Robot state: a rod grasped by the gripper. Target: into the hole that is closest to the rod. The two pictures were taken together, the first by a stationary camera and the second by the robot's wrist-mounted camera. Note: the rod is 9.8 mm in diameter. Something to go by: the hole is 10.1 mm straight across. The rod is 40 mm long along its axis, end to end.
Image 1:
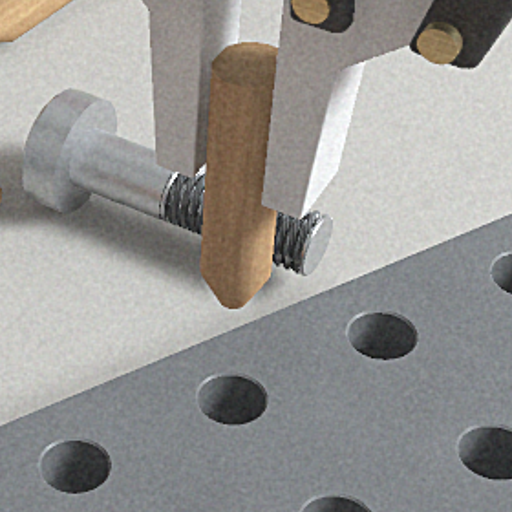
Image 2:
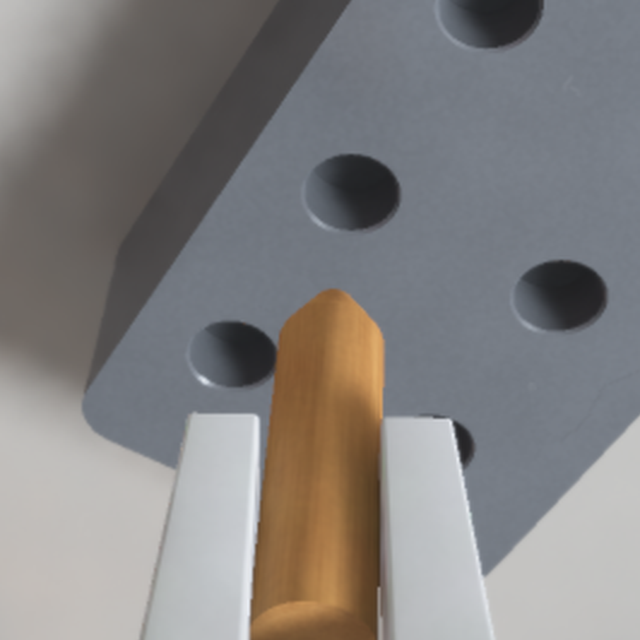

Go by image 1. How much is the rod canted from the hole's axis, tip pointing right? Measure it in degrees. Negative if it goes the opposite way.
0
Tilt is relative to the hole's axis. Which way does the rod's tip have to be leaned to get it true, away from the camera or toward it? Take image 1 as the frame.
Away
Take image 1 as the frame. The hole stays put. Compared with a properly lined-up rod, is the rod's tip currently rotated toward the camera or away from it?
The tip is rotated 2° toward the camera.
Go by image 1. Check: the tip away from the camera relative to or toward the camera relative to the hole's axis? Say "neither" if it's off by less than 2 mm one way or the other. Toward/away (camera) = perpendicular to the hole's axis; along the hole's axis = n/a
neither
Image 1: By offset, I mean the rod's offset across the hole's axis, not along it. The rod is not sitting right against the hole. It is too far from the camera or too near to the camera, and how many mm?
Too far from the camera, by 1.4 mm.
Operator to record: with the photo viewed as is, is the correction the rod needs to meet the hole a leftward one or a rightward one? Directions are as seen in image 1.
Rightward
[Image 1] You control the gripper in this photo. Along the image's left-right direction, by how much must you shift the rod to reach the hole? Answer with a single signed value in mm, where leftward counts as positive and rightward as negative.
-1.0 mm
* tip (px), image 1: [233, 299]
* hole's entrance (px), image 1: [231, 398]
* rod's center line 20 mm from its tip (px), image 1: [241, 190]
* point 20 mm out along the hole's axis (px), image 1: [239, 304]
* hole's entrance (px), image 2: [350, 195]
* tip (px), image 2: [333, 305]
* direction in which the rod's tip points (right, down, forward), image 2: [0.08, -0.47, 0.88]
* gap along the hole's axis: 19.5 mm
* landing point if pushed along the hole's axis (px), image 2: [337, 188]
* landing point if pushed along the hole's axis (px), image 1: [225, 390]
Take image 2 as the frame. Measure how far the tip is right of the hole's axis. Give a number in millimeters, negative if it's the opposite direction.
-1.5
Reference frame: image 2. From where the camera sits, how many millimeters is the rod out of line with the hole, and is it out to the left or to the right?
1.5 mm, to the left
